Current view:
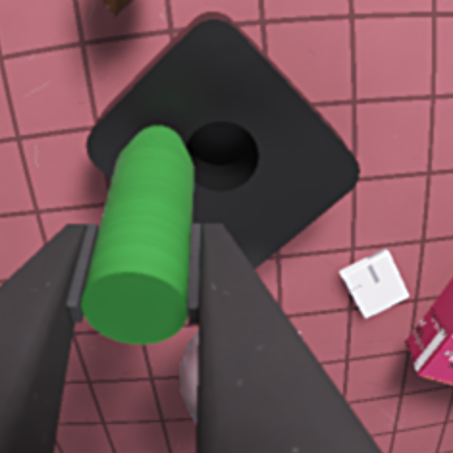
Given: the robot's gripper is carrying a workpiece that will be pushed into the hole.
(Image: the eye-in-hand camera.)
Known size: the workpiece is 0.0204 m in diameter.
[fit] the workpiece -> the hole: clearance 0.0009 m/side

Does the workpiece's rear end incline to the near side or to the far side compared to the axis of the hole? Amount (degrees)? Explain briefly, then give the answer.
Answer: Leading end at [158, 148]
50 mm back along its center line: [139, 273]
If it were straight, that would be at [138, 238]
The difference has a component of 36.7 px to the far side
At about 4.28 px/mm, that's 36.7 / 4.28 = 8.6 mm
Its rear end leans asin(8.6 / 50) = 10° that way, so its leading end points to the near side
Answer: Far side, 10°
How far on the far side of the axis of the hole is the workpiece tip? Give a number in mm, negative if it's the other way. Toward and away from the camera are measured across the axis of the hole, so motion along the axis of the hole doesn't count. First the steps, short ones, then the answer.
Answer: Leading end at [158, 148], hole at [221, 157]
Gap along the axis ≈ 8.0 mm
Pushed straight in, it lands at [160, 138]
Its miss has a component of 14.9 px to the near side
Scale that way ≈ 3.21 px/mm
Offset = 14.9 / 3.21 = 4.6 mm
Answer: -4.6
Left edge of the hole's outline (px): [183, 154]
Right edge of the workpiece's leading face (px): [183, 149]
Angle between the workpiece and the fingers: 0°
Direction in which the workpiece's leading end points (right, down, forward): [0.00, -0.61, 0.80]
